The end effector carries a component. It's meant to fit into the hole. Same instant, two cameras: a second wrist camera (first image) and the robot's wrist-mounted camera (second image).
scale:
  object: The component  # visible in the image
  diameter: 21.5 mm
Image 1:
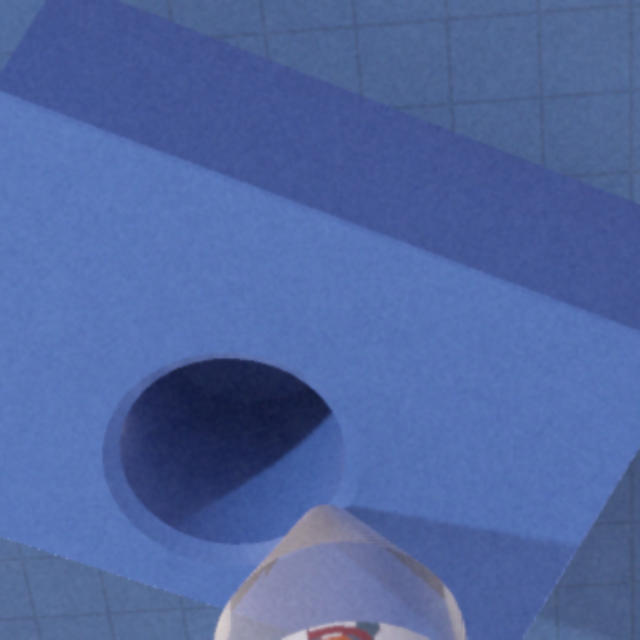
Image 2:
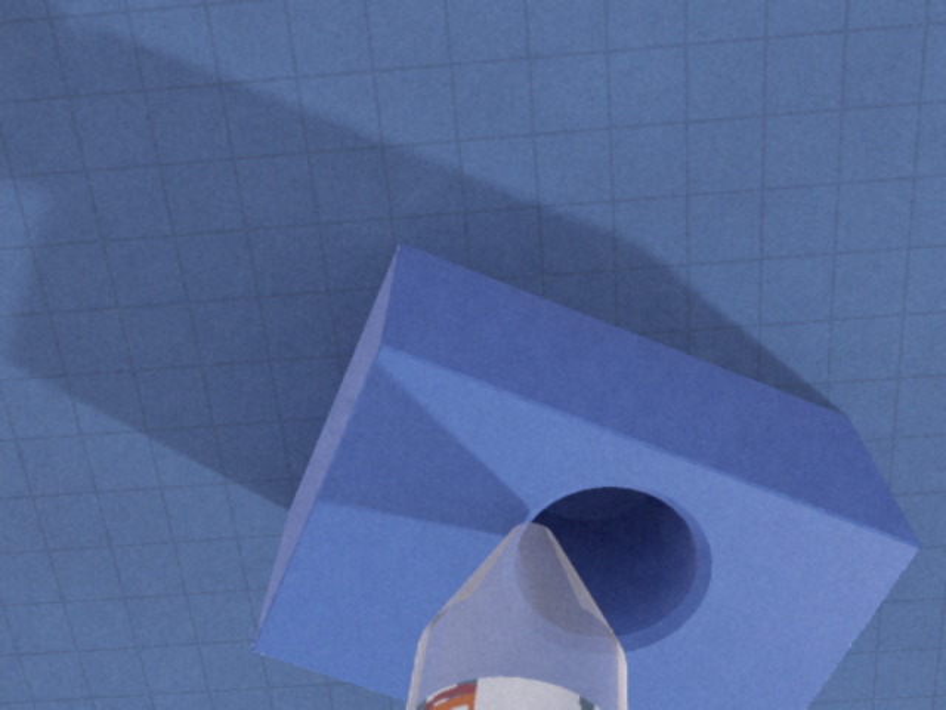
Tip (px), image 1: (326, 528)
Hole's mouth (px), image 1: (231, 463)
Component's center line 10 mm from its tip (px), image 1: (333, 588)
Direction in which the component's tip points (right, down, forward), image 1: [-0.07, -0.33, 0.94]
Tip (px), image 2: (531, 540)
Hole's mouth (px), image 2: (607, 571)
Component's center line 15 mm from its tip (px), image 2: (523, 636)
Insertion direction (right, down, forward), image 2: [0.01, -0.44, 0.90]
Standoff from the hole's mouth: 2.3 mm
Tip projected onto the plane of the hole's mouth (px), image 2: (530, 529)
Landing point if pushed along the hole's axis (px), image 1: (327, 513)
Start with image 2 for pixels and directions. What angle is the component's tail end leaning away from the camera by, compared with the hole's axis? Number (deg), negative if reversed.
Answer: 6
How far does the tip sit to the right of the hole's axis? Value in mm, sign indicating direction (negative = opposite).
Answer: -8.4
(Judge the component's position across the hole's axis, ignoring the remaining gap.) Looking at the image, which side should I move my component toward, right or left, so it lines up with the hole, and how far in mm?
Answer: Right, 8.4 mm
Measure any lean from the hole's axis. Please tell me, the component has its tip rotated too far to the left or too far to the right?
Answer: Too far to the right.
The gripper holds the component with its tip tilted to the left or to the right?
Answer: The tip is tilted to the right.
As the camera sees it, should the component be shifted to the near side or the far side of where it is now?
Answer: the far side
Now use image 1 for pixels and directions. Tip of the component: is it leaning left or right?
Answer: Left.
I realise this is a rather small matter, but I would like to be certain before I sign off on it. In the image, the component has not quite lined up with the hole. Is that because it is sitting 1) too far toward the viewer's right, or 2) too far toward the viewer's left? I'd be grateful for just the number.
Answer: 1
